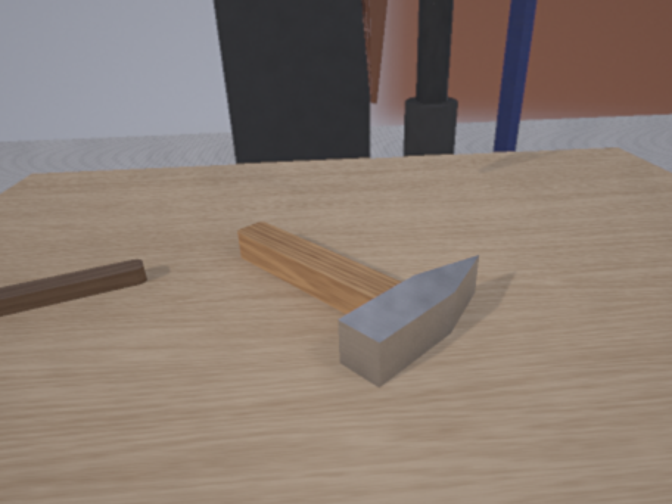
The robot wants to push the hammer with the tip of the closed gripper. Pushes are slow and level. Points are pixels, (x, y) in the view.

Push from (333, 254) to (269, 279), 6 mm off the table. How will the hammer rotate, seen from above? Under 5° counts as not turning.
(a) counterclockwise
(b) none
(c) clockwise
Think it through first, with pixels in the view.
In the view, it goes mostly left.
The center of mass is at (403, 312). Projected to the push's height, it's at (403, 324).
The push's line passes above the center of mass.
Pushing left, above the center of mass, turns it counterclockwise.
Answer: a
